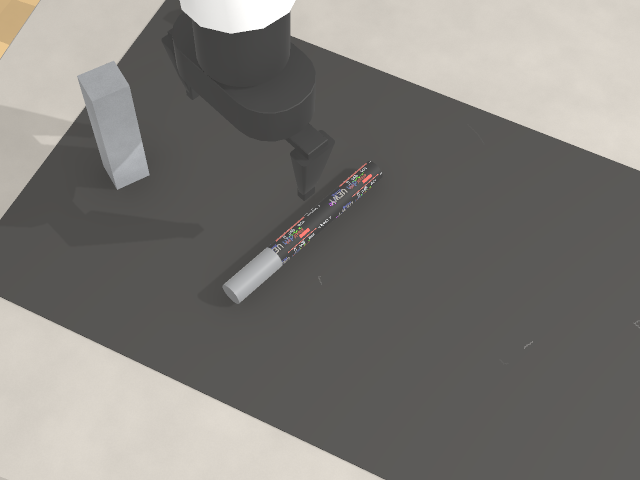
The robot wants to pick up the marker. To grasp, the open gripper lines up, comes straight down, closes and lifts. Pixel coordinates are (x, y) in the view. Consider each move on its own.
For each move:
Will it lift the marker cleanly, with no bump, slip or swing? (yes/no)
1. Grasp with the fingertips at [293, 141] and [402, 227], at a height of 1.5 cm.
no
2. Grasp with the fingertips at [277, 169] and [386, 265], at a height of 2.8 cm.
no
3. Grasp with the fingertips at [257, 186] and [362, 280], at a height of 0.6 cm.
yes
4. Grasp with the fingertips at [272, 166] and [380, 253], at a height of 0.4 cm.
yes
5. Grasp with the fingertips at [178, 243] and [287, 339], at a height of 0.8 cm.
yes
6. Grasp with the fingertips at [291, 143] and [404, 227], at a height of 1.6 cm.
no
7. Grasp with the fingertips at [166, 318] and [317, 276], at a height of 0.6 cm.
no
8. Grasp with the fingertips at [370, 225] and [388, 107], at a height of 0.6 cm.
no
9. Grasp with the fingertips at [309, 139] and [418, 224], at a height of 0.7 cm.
yes
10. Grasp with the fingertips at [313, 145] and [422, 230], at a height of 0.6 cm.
yes
